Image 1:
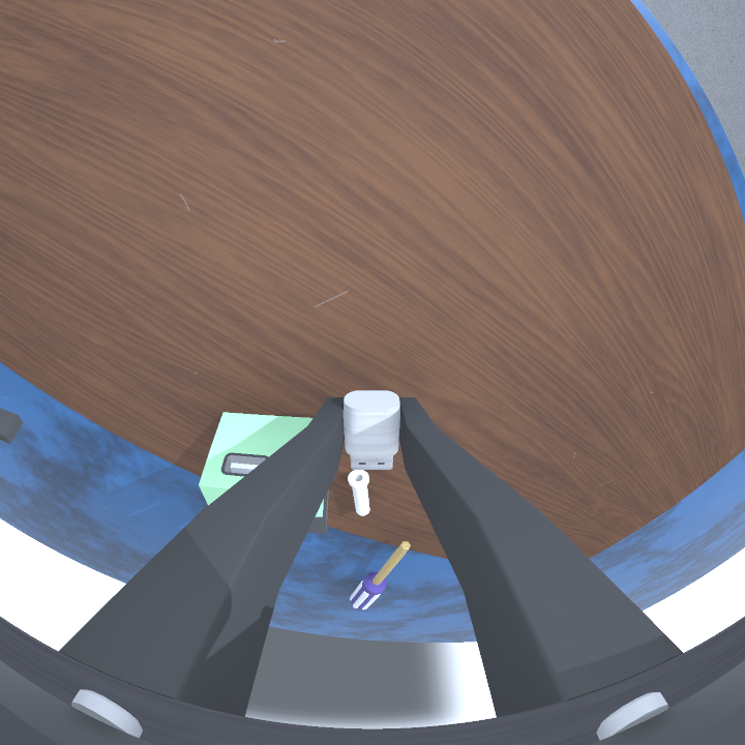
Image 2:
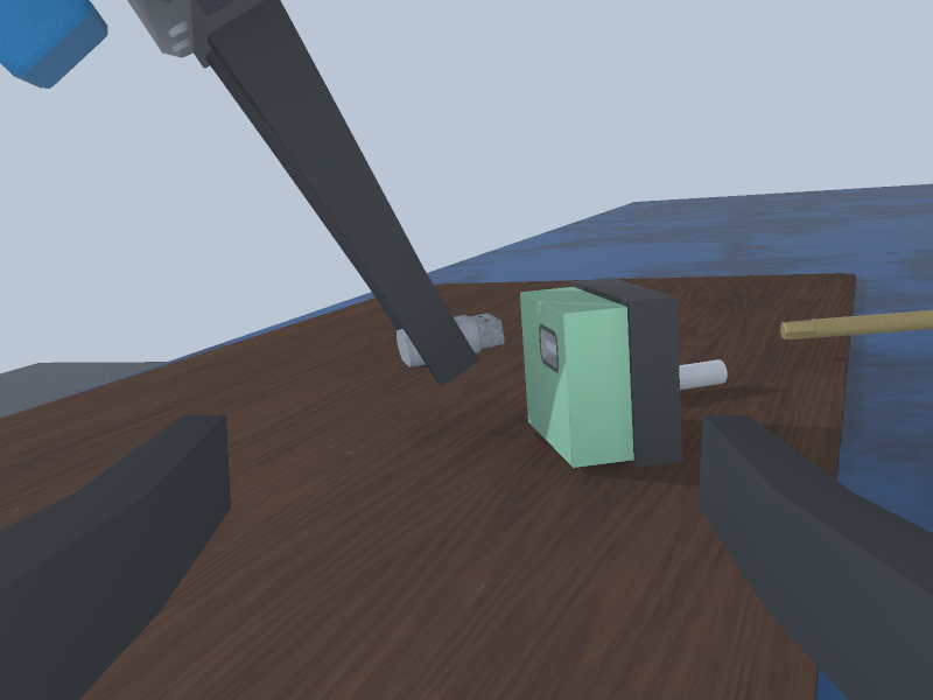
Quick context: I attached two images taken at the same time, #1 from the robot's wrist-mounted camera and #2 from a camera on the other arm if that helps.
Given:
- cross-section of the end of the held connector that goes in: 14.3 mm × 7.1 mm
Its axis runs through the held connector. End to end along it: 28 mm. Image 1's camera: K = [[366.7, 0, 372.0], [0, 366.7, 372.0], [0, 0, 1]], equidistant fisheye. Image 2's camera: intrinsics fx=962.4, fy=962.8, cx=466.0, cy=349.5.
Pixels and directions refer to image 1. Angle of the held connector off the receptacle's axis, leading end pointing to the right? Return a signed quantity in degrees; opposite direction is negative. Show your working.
Leading end at (371, 462)
20 mm back along its center line: (371, 418)
If it were straight, that would be at (377, 423)
The difference has a component of 4.5 px to the left
At about 3.17 px/mm, that's 4.5 / 3.17 = 1.4 mm
Its rear end leans asin(1.4 / 20) = 4° that way, so its leading end points to the right
Answer: 4
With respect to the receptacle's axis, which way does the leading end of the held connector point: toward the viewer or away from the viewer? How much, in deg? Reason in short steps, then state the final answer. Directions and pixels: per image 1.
If it were straight, the held connector would be seen about 38° from end-on
It's seen about 43° from end-on
Its rear end leans 43 - 38 = 5° away from the viewer, so its leading end points toward the viewer
Answer: 5 degrees toward
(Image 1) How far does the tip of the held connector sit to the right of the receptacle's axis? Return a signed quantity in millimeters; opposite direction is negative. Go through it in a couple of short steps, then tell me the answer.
Leading end at (371, 462), receptacle at (245, 465)
Gap along the axis ≈ 3.8 mm
Pushed straight in, it lands at (370, 469)
Its miss has a component of 126.0 px to the right
Scale that way ≈ 2.83 px/mm
Offset = 126.0 / 2.83 = 44.5 mm
Answer: 44.5
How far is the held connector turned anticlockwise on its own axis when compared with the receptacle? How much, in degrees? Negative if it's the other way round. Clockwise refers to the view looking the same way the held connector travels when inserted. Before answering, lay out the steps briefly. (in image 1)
Across its leading end, its midline runs from (351, 462) to (392, 462)
Matched to the receptacle, that would run from (351, 463) to (392, 461)
So it's rolled about 2° clockwise
Answer: -2
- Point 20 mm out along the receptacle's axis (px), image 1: (235, 427)
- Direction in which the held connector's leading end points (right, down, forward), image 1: [0.00, 0.84, 0.55]
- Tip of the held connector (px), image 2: (496, 328)
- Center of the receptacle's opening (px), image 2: (548, 347)
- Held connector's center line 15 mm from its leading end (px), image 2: (446, 339)
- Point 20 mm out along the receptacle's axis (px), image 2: (467, 356)
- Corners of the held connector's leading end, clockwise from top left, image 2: (487, 312), (501, 320), (505, 344), (490, 335)
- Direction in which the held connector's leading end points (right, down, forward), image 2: [0.95, -0.21, 0.22]
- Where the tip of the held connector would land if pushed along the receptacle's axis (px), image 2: (509, 326)
